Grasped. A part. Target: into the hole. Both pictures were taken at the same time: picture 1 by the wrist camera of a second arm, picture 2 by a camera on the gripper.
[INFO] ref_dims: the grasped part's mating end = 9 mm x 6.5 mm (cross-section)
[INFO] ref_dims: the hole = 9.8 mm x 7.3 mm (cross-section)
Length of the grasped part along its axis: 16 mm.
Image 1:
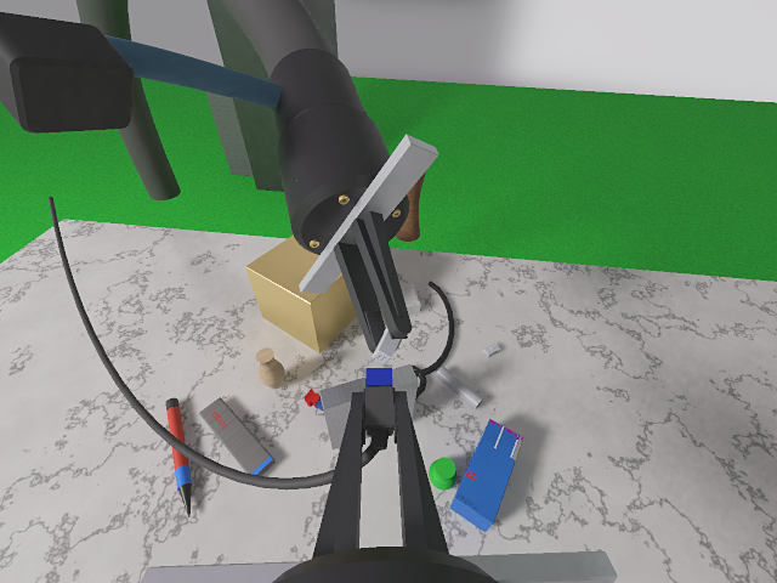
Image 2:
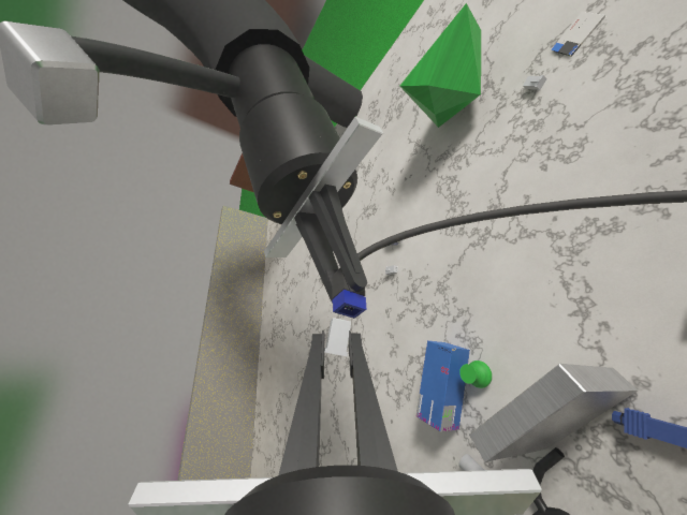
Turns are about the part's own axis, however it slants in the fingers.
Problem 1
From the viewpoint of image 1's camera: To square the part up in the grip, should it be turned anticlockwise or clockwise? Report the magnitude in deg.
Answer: clockwise, 9°
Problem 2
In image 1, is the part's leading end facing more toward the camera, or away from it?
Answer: toward
